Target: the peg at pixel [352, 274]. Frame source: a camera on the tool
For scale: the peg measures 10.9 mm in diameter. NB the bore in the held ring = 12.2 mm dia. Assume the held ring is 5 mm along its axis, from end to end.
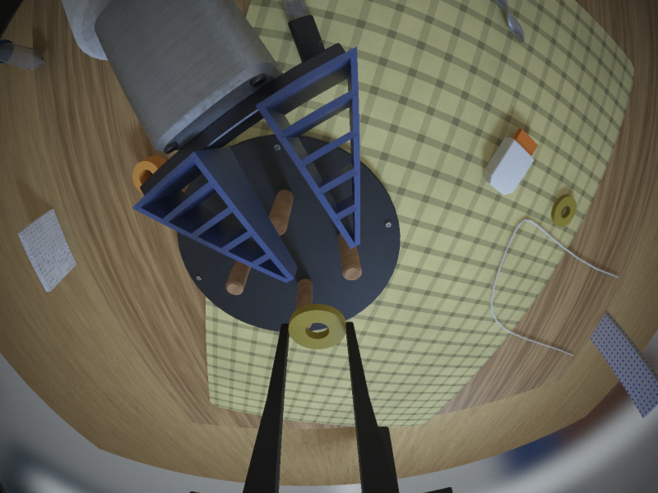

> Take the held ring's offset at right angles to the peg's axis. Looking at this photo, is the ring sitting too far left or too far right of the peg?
It's sitting too far left.
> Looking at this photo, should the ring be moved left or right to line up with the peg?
It should be moved right.
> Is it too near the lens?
No
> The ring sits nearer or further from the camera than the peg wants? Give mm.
Further, 13.5 mm.
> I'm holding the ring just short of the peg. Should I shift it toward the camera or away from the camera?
I should shift it toward the camera.
